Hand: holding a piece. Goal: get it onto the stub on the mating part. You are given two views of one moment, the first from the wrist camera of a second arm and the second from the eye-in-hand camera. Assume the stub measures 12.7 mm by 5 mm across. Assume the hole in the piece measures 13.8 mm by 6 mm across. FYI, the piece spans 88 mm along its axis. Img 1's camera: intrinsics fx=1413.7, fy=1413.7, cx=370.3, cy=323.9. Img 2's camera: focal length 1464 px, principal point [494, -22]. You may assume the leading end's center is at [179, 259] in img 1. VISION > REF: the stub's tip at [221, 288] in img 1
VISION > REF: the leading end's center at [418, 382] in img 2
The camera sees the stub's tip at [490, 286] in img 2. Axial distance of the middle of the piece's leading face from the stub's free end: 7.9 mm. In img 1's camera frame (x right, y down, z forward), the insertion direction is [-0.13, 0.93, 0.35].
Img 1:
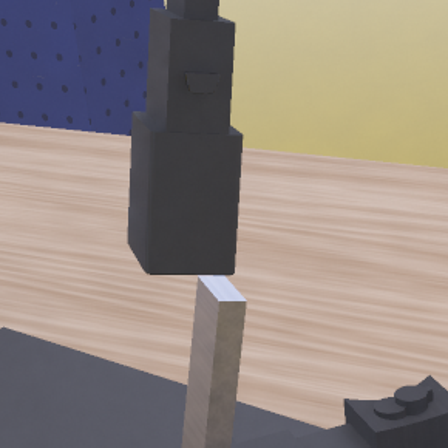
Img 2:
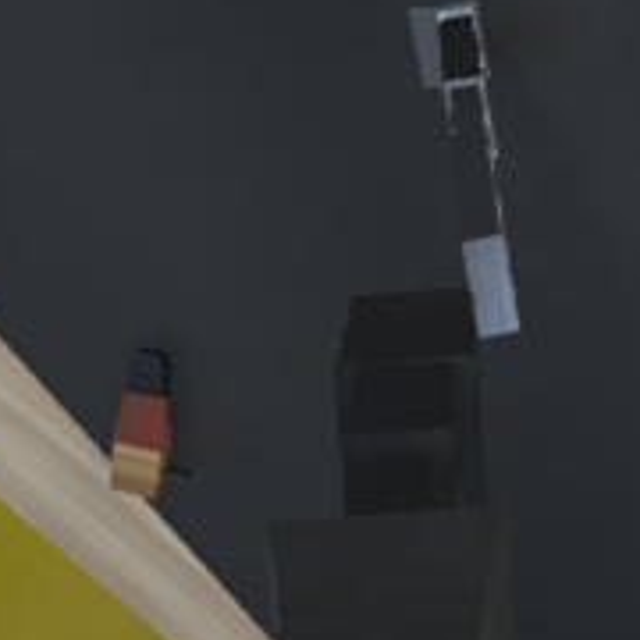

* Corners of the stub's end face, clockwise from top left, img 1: [197, 276], [224, 275], [246, 300], [219, 301]
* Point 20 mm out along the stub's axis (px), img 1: [233, 178]
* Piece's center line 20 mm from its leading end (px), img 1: [185, 140]
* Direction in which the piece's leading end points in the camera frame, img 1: [-0.08, 0.96, 0.27]
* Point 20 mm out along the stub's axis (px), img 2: [499, 358]
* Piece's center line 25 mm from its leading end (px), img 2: [411, 472]
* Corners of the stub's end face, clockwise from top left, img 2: [461, 242], [501, 234], [519, 330], [480, 337]
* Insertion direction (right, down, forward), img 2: [-0.05, -0.19, 0.98]
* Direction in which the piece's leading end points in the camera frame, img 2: [-0.02, -0.10, 1.00]
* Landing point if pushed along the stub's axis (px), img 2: [418, 352]
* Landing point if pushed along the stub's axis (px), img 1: [175, 303]

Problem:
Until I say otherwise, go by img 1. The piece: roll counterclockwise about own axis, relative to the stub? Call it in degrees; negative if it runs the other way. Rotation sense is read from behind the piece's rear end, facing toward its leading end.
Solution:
-7

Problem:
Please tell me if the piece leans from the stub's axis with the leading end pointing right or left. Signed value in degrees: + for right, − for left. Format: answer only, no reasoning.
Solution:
+2

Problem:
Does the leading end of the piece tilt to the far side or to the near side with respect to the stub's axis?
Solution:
Near side

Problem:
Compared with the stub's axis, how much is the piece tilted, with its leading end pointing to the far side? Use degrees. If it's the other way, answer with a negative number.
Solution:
-5

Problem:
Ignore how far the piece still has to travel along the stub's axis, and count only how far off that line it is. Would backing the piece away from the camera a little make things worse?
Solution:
No
